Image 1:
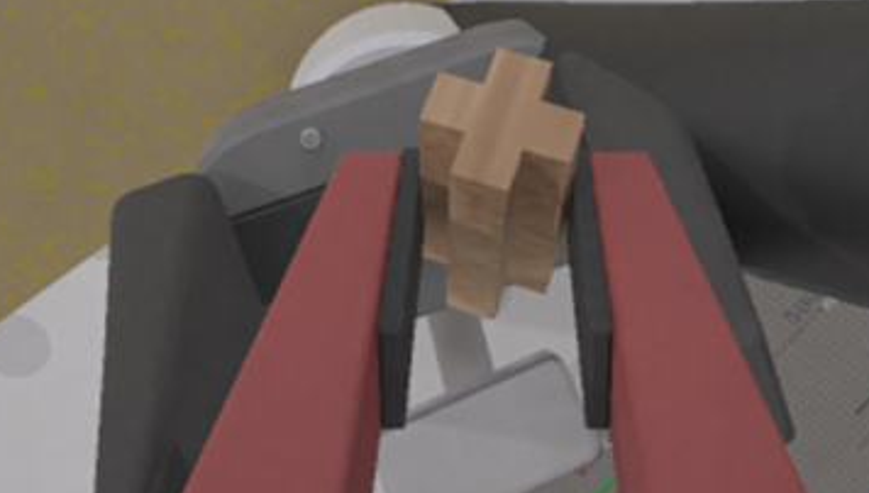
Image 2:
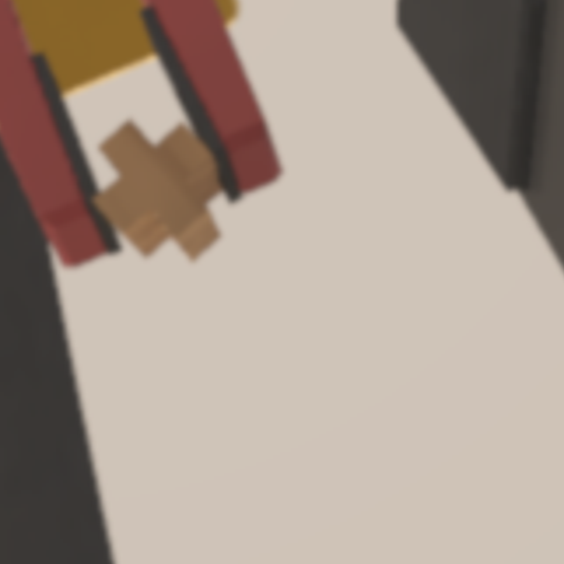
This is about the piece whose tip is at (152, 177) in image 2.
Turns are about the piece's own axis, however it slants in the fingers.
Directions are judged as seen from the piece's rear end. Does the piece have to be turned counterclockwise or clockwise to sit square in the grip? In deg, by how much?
Counterclockwise, 18°
